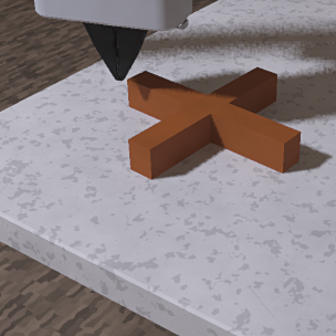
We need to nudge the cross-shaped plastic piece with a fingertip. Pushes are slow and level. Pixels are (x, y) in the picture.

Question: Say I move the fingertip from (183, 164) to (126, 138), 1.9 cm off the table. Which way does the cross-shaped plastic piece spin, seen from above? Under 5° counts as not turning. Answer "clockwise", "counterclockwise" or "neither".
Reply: clockwise
